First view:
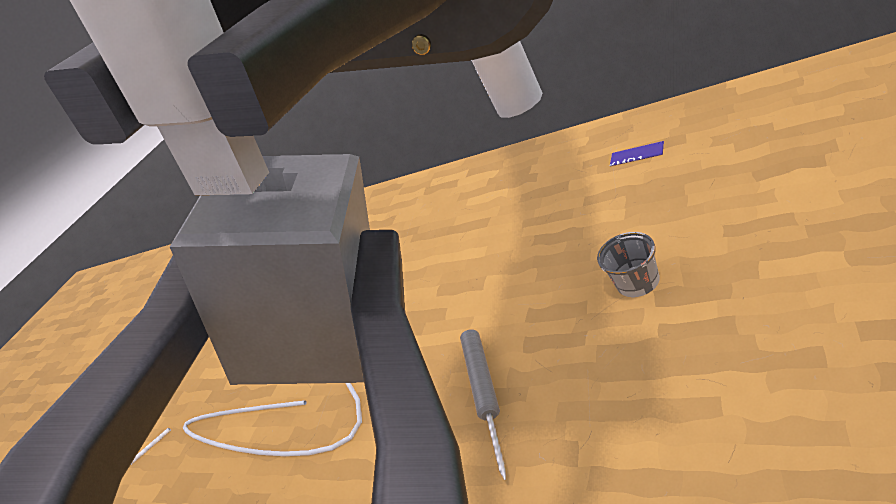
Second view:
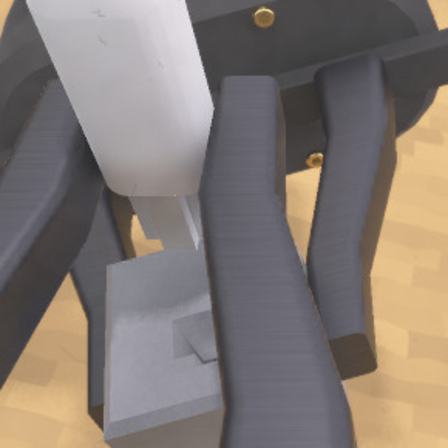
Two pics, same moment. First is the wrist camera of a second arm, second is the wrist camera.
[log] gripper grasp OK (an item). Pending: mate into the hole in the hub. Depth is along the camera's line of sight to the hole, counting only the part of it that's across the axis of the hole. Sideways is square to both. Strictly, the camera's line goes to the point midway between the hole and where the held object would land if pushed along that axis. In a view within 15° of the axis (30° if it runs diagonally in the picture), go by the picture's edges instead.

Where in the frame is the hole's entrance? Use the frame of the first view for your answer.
(265, 182)
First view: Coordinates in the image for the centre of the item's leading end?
(232, 184)
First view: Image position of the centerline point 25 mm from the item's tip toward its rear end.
(164, 45)
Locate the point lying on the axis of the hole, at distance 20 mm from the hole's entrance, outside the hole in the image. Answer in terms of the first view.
(240, 90)
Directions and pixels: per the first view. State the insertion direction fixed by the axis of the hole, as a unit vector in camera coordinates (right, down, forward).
[0.03, 0.77, 0.64]
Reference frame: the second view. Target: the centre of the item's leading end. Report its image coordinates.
(187, 222)
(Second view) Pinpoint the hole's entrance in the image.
(210, 329)
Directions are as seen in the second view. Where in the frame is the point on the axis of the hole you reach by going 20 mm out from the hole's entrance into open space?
(162, 262)
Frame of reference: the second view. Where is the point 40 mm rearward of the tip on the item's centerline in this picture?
(121, 37)
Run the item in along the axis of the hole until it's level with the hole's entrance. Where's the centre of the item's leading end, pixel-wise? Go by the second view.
(205, 252)
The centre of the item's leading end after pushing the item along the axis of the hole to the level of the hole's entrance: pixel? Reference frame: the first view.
(245, 224)
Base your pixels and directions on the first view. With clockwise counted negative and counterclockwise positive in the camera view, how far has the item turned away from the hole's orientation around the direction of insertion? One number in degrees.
-12°
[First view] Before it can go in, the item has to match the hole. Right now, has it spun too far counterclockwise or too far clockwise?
clockwise
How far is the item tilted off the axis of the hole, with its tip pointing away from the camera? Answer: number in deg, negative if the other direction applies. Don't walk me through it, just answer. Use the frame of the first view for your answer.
-3
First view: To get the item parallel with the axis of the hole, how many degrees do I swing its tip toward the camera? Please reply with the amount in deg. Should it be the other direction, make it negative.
-3
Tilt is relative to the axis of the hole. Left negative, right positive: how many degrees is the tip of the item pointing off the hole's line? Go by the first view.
8°
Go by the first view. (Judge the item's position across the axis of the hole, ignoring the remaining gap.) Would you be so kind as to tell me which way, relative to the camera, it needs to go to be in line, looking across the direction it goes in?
Away from the camera
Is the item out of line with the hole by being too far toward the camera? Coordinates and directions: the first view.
Yes
